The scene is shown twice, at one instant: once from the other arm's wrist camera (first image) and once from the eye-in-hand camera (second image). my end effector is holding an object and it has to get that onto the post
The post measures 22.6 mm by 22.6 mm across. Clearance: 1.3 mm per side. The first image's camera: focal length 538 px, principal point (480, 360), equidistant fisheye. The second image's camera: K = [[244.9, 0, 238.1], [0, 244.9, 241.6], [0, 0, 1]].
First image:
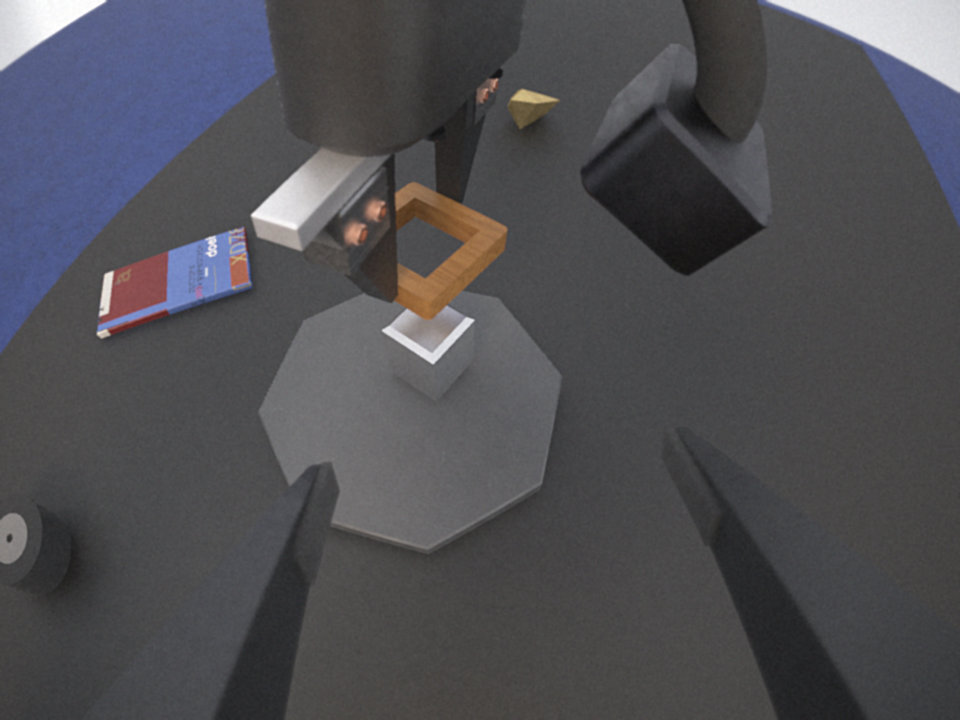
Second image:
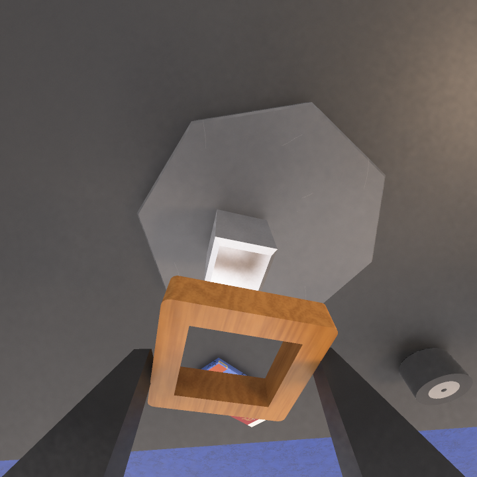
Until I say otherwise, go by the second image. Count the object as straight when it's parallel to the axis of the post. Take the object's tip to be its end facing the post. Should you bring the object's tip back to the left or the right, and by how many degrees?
The left, 2°

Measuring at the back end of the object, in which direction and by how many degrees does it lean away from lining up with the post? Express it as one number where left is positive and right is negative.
+2°

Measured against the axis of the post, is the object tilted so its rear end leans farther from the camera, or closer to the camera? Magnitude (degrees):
1° closer

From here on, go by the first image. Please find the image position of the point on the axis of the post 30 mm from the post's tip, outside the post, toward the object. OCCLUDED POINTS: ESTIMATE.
(423, 259)

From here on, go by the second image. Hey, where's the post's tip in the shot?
(239, 272)

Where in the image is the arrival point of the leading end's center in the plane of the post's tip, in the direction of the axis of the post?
(231, 278)

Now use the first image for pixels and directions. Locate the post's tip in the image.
(427, 321)

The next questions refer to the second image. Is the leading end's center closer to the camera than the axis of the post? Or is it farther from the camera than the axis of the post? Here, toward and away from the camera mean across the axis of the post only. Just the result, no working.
farther

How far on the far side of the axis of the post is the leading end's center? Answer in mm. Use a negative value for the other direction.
+2.4

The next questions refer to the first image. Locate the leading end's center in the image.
(420, 254)

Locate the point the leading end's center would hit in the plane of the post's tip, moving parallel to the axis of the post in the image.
(424, 312)

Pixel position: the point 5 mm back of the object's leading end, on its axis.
(419, 242)

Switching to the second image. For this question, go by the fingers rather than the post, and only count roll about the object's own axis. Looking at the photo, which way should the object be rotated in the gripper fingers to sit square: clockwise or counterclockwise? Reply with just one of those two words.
counterclockwise

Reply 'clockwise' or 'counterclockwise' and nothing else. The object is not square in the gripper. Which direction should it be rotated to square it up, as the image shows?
counterclockwise

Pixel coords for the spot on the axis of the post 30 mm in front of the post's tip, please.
(245, 342)

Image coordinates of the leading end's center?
(233, 343)

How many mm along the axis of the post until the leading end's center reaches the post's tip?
28.2 mm

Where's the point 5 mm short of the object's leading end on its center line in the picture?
(233, 360)

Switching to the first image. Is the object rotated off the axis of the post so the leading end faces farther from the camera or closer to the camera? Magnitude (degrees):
1° closer

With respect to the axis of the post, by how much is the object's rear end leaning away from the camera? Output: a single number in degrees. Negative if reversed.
+1
